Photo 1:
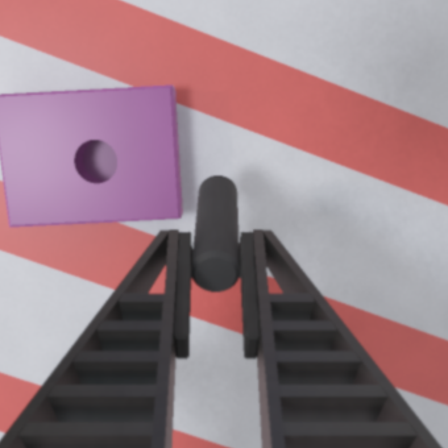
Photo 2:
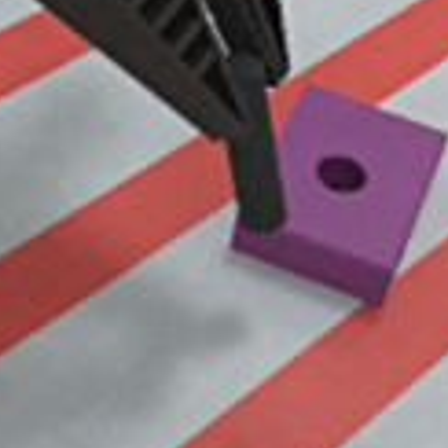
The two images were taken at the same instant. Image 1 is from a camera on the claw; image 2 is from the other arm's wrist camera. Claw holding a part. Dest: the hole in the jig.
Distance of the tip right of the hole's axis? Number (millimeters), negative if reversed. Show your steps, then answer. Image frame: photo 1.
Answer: Tip at (218, 191), hole at (95, 161)
Gap along the axis ≈ 9.3 mm
Pushed straight in, it lands at (217, 187)
Its miss has a component of 121.1 px right
Scale that way ≈ 4.68 px/mm
Offset = 121.1 / 4.68 = 25.9 mm
Answer: +25.9
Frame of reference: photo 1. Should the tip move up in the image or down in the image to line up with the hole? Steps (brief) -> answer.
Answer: Tip at (218, 191), hole at (95, 161)
Gap along the axis ≈ 9.3 mm
Pushed straight in, it lands at (217, 187)
Its miss has a component of 25.3 px down in the image
Scale that way ≈ 4.72 px/mm
Offset = 25.3 / 4.72 = 5.4 mm
Answer: Up
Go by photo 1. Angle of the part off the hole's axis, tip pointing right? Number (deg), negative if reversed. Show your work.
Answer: Tip at (218, 191)
30 mm back along its center line: (215, 274)
If it were straight, that would be at (220, 213)
The difference has a component of 5.2 px left
At about 6.66 px/mm, that's 5.2 / 6.66 = 0.8 mm
Its tail end leans asin(0.8 / 30) = 2° that way, so its tip points right
Answer: +2
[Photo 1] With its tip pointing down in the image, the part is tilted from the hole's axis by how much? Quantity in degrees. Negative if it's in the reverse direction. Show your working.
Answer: Tip at (218, 191)
30 mm back along its center line: (215, 274)
If it were straight, that would be at (220, 213)
The difference has a component of 63.4 px down in the image
At about 6.54 px/mm, that's 63.4 / 6.54 = 9.7 mm
Its tail end leans asin(9.7 / 30) = 19° that way, so its tip points up in the image
Answer: -19
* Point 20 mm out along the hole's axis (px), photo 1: (73, 167)
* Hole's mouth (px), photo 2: (341, 173)
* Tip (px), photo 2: (264, 221)
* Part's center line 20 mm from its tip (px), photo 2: (246, 120)
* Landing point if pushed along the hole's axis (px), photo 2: (255, 259)
